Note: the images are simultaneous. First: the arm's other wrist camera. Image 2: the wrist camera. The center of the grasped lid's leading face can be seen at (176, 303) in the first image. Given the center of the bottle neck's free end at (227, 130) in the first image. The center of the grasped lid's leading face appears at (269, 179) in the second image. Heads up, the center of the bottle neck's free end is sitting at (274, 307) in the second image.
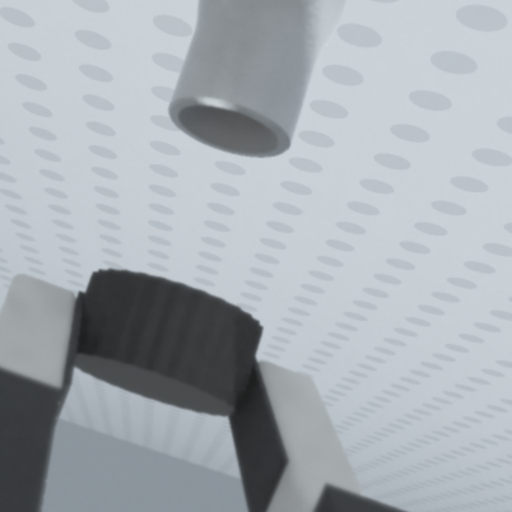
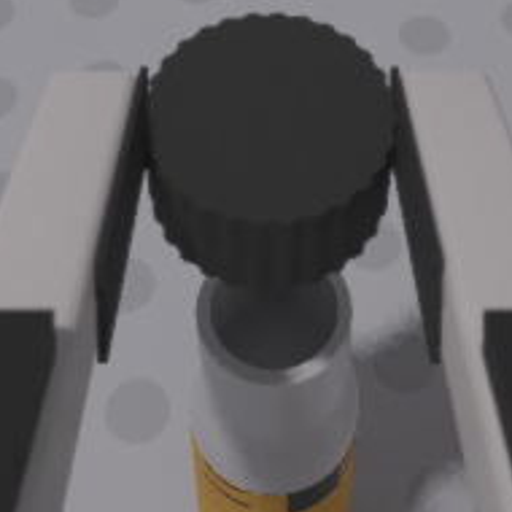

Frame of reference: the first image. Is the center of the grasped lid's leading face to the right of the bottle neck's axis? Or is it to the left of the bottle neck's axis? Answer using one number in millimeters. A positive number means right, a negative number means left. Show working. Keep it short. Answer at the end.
Leading end at (176, 303), bottle neck at (227, 130)
Gap along the axis ≈ 29.4 mm
Pushed straight on, it lands at (231, 131)
Its miss has a component of 4.2 px right
Scale that way ≈ 6.3 px/mm
Offset = 4.2 / 6.3 = 0.7 mm
Answer: 0.7
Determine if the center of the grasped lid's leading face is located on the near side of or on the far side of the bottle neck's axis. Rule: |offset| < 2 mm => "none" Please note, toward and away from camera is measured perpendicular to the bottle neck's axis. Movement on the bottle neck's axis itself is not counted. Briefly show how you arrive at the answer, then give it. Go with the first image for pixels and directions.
The first image: leading end at (176, 303), bottle neck at (227, 130)
The second image: leading end at (269, 179), bottle neck at (274, 307)
Let g be the gap along the axis, d the offset away from the first image's camera, and s the offset to the right in the first image
s ≈ 0.7 mm
In the first image it looks 27.3 mm out along the axis: 0.93 g + 0.37 d = 27.3
In the second image it looks 13.6 mm out along the axis: 0.47 g + 0.87 d - 0.13 s = 13.6
Solving: g = 29.4 mm, d = -0.2 mm
Answer: none
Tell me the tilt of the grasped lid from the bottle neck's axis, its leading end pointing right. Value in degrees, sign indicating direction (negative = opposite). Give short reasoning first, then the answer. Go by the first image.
Leading end at (176, 303)
10 mm back along its center line: (156, 365)
If it were straight, that would be at (156, 365)
The difference has a component of 0.0 px right
At about 6.72 px/mm, that's 0.0 / 6.72 = 0.0 mm
Its rear end leans asin(0.0 / 10) = 0° that way
Answer: 0
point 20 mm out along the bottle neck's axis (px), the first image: (190, 245)
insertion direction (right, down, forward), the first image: [0.31, -0.91, 0.28]
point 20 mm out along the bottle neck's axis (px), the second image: (274, 223)
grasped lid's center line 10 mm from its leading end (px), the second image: (269, 127)
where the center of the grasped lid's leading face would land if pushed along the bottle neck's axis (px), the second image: (269, 308)
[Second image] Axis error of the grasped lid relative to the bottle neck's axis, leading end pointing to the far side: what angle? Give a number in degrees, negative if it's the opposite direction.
0
